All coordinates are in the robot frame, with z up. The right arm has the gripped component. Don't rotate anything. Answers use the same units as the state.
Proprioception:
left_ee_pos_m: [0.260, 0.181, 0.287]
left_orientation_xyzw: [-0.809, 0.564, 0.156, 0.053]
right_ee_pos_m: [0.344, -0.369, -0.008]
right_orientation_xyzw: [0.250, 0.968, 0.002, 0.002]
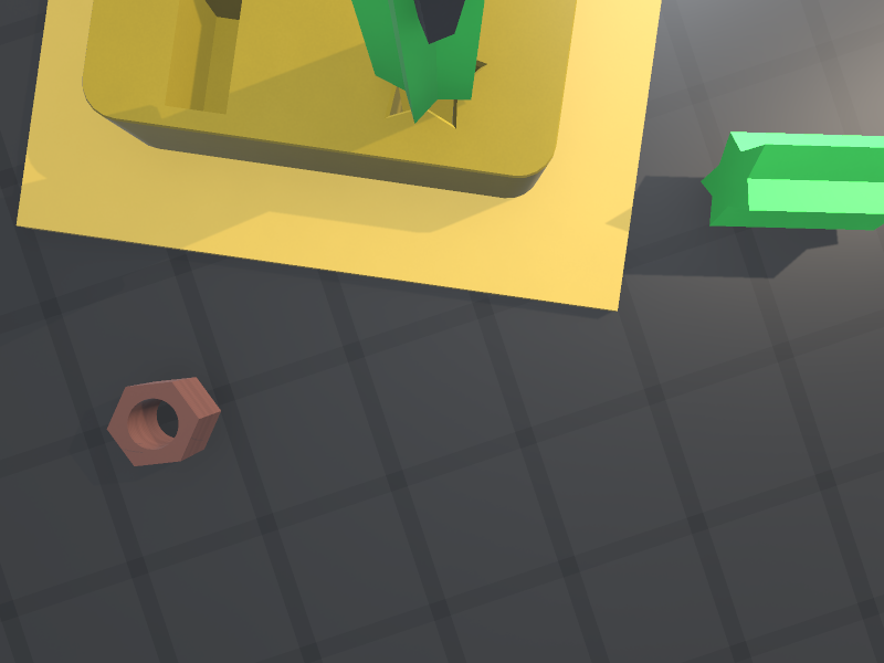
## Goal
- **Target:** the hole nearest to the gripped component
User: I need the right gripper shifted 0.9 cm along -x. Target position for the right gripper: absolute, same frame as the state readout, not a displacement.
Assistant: [0.335, -0.369, -0.008]

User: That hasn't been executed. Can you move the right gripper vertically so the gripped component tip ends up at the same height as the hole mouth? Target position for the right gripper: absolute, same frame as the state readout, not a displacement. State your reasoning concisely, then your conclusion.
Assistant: Now at [0.344, -0.369, -0.008]
Move by [0.000, 0.000, -0.001]
x: 0.344 + 0.000 = 0.344
y: -0.369 + 0.000 = -0.369
z: -0.008 - 0.001 = -0.009
So: [0.344, -0.369, -0.009]

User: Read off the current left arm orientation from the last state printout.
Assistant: [-0.809, 0.564, 0.156, 0.053]
